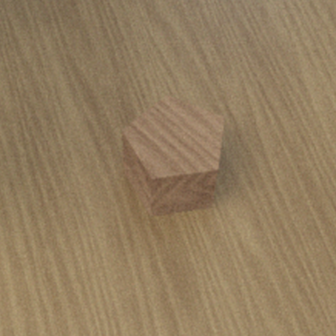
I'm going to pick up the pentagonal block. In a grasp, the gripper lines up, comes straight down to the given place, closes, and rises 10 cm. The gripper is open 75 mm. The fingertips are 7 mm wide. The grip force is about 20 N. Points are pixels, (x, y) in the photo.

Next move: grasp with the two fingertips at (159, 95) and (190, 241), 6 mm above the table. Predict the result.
It's held firmly, and lifts cleanly.
